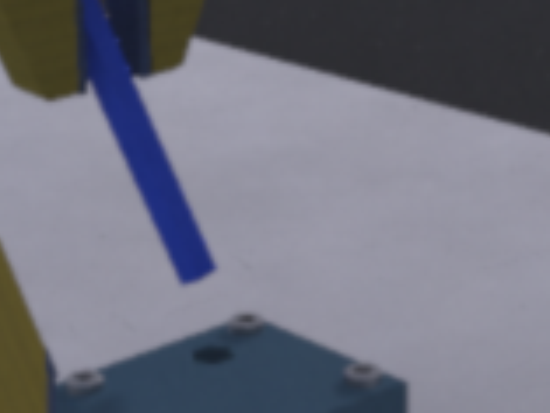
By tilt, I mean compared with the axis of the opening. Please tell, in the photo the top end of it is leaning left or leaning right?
left

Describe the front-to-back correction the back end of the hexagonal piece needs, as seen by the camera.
Leaning toward the camera

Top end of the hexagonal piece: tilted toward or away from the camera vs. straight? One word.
away

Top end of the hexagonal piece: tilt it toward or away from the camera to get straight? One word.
toward

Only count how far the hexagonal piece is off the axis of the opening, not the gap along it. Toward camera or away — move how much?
3.8 mm toward the camera.

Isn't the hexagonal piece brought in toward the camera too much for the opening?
No

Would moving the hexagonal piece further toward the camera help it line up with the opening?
Yes

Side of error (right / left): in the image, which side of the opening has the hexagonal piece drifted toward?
Left
